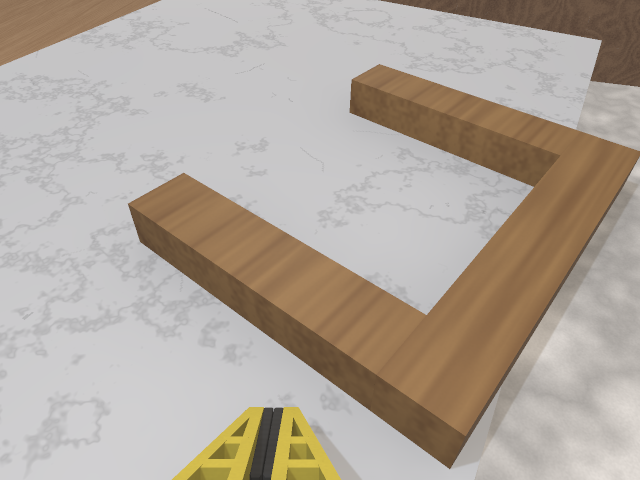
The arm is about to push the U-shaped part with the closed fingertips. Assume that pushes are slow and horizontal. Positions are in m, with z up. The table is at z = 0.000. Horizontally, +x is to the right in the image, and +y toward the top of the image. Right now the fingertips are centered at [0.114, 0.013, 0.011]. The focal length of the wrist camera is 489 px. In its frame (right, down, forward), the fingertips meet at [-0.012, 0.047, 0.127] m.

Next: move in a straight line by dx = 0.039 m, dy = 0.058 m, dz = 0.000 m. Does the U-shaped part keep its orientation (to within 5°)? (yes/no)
yes

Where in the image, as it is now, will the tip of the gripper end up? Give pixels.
[398, 261]

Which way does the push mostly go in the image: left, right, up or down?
up

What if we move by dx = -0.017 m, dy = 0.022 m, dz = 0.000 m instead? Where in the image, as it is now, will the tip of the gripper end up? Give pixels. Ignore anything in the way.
[220, 346]

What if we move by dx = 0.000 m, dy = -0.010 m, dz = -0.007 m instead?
[272, 469]
